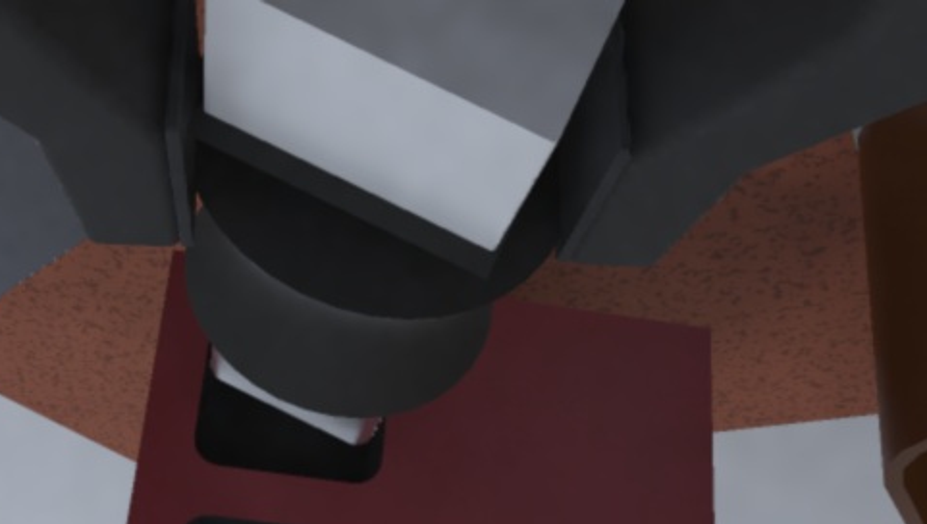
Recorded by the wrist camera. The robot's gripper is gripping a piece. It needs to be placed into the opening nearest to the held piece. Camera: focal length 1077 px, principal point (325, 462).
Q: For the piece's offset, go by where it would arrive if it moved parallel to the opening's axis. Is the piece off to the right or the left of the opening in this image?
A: The right
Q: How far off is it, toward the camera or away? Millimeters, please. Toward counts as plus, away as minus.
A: -3.0 mm
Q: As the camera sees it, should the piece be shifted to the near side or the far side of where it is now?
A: the near side
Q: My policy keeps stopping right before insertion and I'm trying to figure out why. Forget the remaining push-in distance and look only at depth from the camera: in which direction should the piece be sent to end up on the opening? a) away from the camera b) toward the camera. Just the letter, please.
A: b
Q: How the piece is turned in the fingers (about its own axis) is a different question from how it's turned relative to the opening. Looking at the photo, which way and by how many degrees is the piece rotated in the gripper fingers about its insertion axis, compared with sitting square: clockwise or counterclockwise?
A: clockwise, 24°
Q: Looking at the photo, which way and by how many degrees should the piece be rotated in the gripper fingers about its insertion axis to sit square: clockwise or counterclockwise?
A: counterclockwise, 24°
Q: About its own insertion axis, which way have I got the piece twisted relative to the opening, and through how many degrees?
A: Clockwise, through 19 degrees.
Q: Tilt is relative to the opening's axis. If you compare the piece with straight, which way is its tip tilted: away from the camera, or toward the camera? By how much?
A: Away from the camera, 3 degrees
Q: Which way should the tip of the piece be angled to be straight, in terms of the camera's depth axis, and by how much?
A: Toward the camera, 3°
